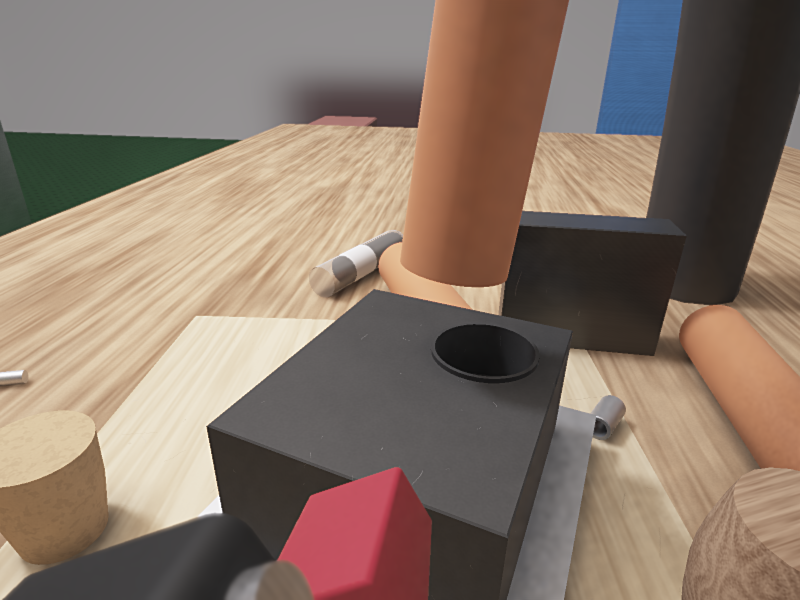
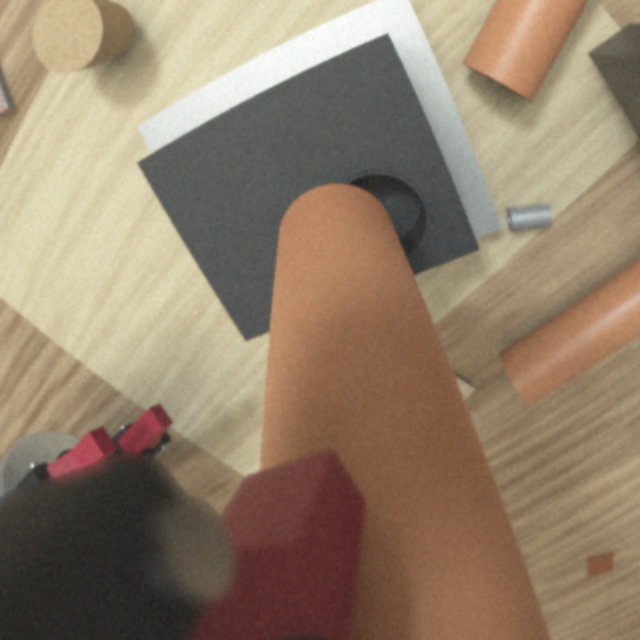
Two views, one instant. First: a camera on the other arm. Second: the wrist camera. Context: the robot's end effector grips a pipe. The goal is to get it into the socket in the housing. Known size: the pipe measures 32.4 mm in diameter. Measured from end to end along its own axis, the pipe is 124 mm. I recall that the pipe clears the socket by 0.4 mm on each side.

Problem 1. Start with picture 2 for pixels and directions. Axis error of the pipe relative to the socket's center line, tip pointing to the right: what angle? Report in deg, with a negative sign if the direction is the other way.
-7

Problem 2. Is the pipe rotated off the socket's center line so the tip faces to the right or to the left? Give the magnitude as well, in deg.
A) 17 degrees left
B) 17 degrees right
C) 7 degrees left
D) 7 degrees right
C

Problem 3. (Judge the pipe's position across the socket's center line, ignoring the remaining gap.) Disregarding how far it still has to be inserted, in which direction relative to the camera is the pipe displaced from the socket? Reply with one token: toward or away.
toward

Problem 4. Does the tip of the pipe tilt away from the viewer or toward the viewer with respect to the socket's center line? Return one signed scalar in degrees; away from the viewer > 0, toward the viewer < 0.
-1

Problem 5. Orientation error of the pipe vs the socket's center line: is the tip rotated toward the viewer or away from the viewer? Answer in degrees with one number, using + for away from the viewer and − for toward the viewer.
-1
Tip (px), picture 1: [453, 267]
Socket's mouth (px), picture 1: [484, 348]
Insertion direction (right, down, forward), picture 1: [-0.02, 0.90, 0.43]
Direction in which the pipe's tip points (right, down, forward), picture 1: [-0.13, 0.92, 0.37]
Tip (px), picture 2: [336, 238]
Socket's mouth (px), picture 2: [377, 221]
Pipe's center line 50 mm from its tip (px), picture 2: [350, 335]
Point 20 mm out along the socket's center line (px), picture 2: [378, 242]
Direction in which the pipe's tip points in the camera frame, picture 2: [-0.08, -0.51, 0.86]
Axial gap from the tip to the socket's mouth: 30 mm
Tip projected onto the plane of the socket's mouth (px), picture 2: [342, 206]
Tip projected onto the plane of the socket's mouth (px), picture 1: [447, 353]

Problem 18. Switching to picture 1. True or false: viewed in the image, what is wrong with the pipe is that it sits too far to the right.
False

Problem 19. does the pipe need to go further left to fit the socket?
no

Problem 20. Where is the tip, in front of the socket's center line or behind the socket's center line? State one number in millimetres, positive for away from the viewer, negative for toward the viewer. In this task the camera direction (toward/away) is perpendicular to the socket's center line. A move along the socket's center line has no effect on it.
-6
